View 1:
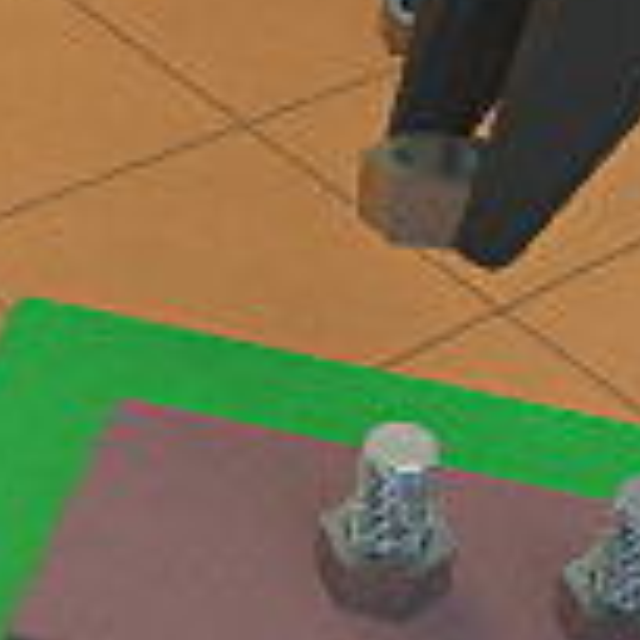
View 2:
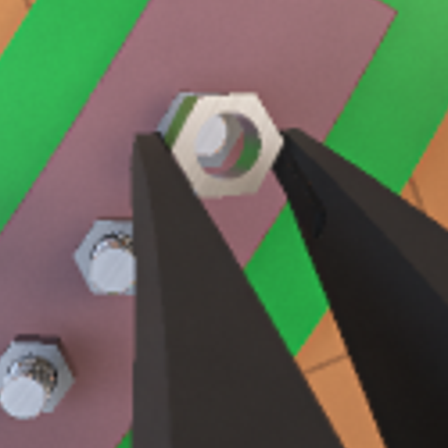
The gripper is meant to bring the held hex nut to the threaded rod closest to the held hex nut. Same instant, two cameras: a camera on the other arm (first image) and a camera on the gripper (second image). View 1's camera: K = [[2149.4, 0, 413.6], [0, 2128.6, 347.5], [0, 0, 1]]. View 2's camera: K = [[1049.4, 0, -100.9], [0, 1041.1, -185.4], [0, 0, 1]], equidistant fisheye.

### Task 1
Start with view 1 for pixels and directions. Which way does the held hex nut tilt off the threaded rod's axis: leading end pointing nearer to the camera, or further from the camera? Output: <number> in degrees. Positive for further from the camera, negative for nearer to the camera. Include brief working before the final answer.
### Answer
If it were straight, the held hex nut would be seen about 55° from end-on
It's seen about 68° from end-on
Its back end leans 68 - 55 = 13° further from the camera, so its leading end points nearer to the camera
=> -13
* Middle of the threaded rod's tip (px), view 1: [402, 445]
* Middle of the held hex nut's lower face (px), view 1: [435, 225]
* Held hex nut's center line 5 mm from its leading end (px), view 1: [438, 175]
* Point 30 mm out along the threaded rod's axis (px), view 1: [439, 205]
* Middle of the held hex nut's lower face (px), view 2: [212, 141]
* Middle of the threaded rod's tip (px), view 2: [203, 132]
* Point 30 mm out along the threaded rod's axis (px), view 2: [213, 143]
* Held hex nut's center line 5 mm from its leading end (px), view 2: [224, 144]
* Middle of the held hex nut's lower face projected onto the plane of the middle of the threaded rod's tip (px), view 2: [203, 132]
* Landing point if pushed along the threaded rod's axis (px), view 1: [400, 444]

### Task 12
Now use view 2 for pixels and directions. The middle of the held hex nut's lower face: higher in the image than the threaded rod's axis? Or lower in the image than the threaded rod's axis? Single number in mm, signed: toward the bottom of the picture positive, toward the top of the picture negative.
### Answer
-0.1
